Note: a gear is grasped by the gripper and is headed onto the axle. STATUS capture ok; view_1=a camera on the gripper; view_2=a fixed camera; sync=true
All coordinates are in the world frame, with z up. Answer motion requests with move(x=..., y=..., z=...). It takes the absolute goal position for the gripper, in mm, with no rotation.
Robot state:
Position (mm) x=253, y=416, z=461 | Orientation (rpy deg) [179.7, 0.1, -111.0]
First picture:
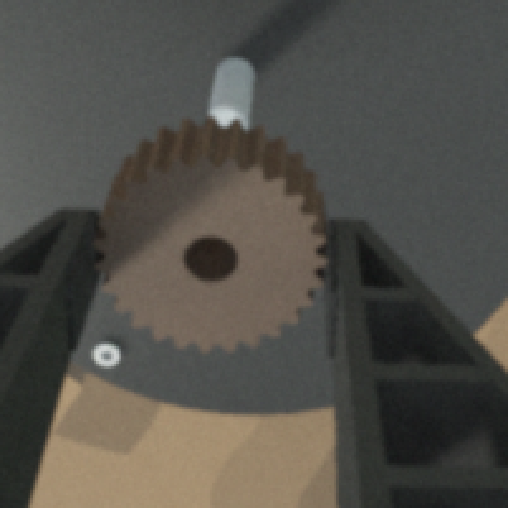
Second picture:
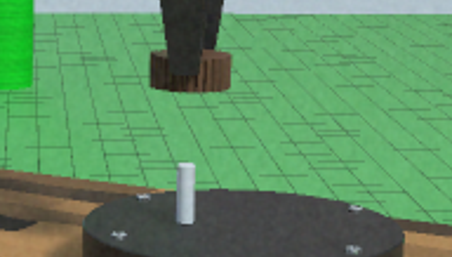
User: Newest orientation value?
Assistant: [179.7, 0.1, -111.0]
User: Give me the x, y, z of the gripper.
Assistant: x=253, y=416, z=461
